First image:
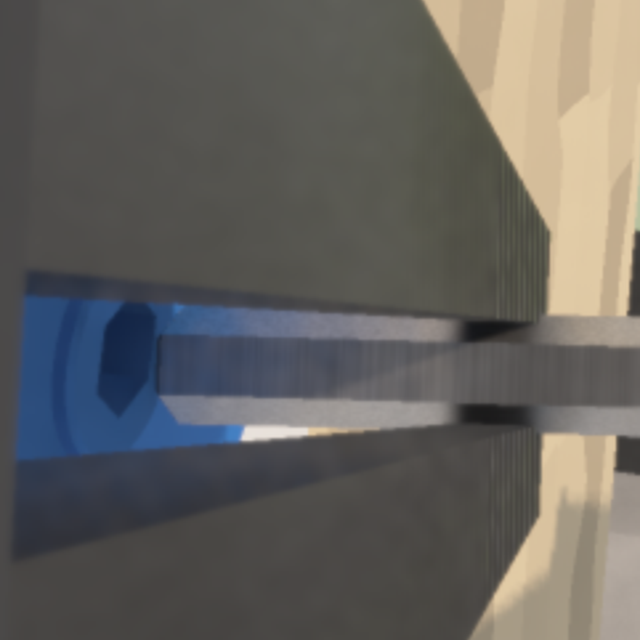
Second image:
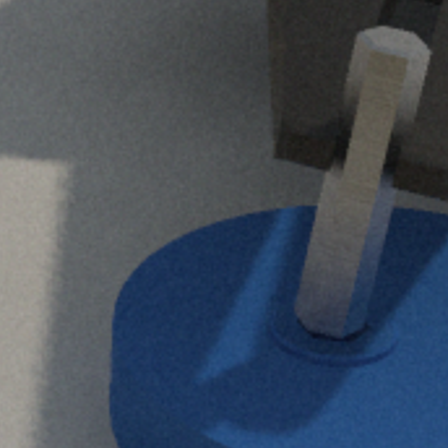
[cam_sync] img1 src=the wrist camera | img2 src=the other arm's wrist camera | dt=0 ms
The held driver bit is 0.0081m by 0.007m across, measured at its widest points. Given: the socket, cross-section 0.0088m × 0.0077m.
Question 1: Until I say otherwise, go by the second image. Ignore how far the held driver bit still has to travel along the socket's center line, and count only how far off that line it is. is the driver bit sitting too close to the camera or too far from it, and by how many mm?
too close to the camera, 3.2 mm

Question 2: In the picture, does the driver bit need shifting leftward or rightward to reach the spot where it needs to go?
It needs shifting rightward.

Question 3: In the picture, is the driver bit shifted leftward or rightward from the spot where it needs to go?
It's shifted leftward.

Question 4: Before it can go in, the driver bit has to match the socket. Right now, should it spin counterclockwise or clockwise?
counterclockwise

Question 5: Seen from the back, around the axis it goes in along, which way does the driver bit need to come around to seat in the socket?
Counterclockwise

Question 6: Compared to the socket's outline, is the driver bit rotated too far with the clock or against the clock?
with

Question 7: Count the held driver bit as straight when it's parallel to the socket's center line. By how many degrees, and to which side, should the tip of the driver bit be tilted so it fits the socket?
7.0° to the right

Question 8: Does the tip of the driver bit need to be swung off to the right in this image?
Yes.

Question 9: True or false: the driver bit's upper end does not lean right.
false
